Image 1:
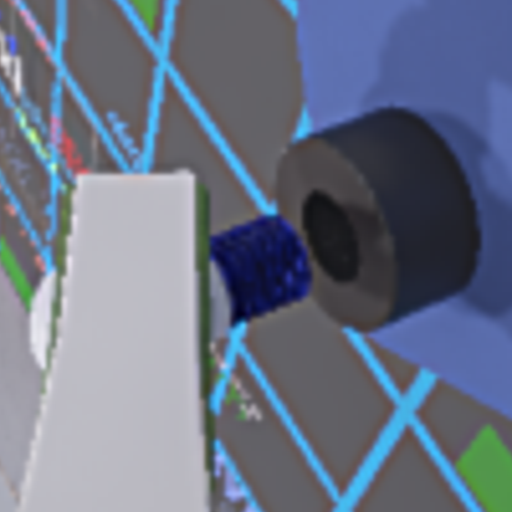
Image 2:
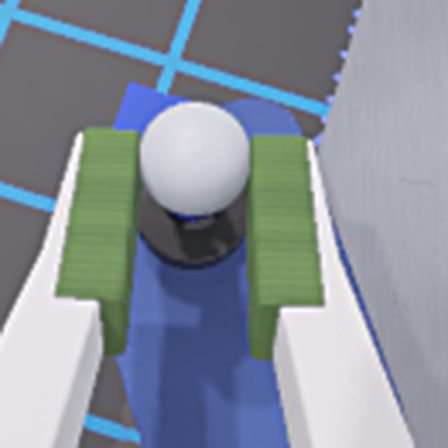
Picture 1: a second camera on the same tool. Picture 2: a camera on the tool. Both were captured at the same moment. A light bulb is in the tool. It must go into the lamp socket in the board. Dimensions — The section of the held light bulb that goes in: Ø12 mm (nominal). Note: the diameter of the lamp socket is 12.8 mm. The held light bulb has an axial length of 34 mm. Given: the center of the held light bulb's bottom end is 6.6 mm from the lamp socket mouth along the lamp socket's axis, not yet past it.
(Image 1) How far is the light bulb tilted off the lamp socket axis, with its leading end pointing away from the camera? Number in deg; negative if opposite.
0
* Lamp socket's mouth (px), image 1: [330, 238]
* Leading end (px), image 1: [287, 256]
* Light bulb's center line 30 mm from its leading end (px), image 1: [73, 342]
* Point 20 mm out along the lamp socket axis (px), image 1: [194, 293]
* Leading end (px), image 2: [193, 193]
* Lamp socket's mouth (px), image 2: [193, 200]
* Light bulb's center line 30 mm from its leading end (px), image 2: [195, 150]
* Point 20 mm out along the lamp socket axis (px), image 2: [193, 175]
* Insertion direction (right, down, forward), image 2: [-0.02, 0.24, 0.97]
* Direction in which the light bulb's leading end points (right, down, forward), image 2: [-0.02, 0.24, 0.97]
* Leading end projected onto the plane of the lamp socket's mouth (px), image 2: [193, 200]
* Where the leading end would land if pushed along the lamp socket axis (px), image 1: [330, 238]
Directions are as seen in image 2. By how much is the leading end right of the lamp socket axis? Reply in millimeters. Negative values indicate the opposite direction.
0
